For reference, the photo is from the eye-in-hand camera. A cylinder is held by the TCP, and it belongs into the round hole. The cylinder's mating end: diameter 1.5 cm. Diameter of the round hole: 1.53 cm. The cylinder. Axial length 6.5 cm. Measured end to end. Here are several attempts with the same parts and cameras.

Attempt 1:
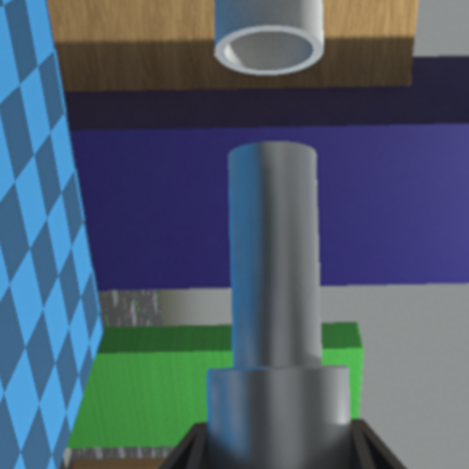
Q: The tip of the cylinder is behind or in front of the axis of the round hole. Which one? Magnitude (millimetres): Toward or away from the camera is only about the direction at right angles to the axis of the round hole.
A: 0.0 mm

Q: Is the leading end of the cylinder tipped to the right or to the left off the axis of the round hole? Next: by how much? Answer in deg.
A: 0 deg

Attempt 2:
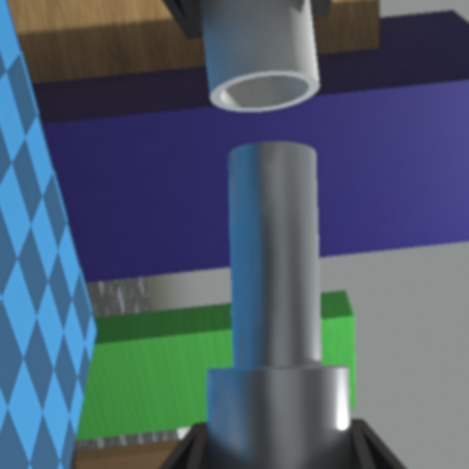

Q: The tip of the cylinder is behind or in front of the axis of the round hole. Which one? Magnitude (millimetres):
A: 0.0 mm

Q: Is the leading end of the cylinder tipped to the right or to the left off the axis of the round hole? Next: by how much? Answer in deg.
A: 5 deg right

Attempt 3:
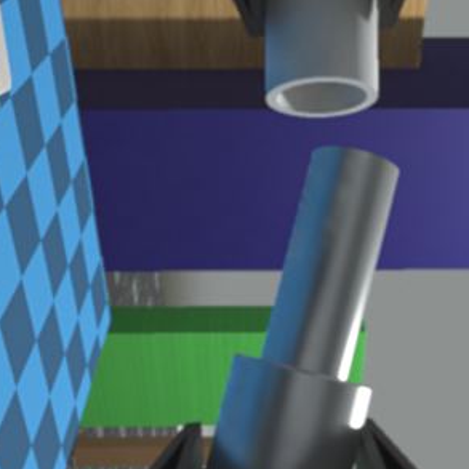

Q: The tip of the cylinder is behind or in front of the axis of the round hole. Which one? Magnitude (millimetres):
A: 2.0 mm behind

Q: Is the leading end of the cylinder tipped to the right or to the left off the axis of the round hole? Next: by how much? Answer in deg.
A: 15 deg right

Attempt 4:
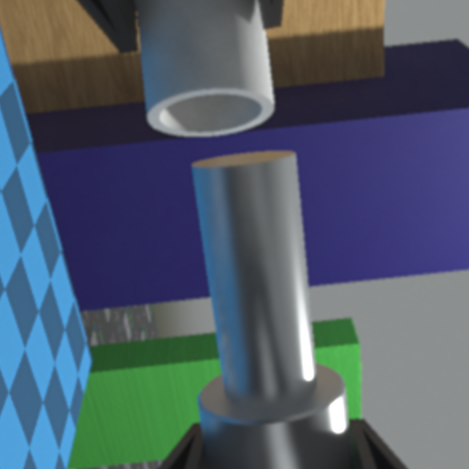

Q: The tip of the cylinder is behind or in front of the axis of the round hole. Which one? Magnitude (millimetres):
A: 2.8 mm in front

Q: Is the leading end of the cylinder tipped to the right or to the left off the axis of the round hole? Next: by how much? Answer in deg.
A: 1 deg left

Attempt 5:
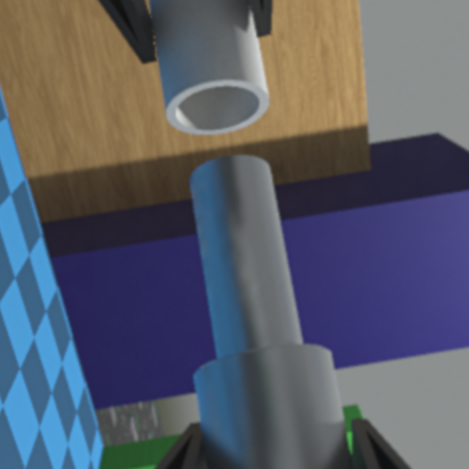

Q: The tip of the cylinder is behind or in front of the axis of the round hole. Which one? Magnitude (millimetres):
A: 6.0 mm behind

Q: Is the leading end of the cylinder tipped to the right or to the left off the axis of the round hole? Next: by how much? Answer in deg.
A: 0 deg
